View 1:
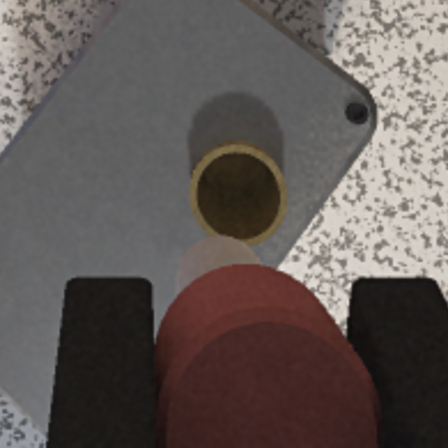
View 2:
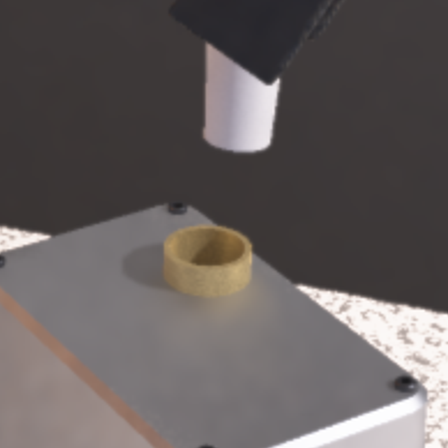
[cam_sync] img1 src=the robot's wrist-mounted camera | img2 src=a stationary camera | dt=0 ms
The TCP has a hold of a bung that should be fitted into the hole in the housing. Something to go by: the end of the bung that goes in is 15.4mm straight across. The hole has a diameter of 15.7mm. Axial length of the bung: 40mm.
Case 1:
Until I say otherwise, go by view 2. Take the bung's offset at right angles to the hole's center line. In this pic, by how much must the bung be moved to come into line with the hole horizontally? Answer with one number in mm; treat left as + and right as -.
+5 mm
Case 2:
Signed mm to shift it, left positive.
5 mm
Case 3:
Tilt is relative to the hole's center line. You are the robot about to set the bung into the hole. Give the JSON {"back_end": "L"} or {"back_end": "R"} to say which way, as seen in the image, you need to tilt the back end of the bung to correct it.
{"back_end": "L"}
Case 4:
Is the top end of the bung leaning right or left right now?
Right
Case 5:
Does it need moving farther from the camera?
Yes.
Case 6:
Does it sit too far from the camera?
No.
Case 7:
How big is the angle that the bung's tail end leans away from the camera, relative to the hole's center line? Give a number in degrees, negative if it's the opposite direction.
6
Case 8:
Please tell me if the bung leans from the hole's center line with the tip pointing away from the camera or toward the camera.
toward
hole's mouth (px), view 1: [238, 195]
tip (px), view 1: [220, 282]
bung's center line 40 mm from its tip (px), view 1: [271, 434]
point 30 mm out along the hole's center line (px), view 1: [242, 238]
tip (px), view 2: [237, 139]
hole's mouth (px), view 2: [207, 247]
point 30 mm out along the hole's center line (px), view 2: [211, 119]
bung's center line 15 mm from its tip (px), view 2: [243, 69]
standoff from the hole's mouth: 28 mm
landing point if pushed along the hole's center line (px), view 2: [233, 260]
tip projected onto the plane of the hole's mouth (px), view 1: [220, 233]
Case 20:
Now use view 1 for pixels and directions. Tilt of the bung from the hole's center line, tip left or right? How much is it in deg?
left, 7 deg
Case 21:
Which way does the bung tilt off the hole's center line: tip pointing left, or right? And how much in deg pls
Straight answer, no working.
left, 7 deg
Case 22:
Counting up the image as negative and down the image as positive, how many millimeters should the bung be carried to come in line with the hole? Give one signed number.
-7 mm
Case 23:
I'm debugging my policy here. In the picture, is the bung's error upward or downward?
Downward
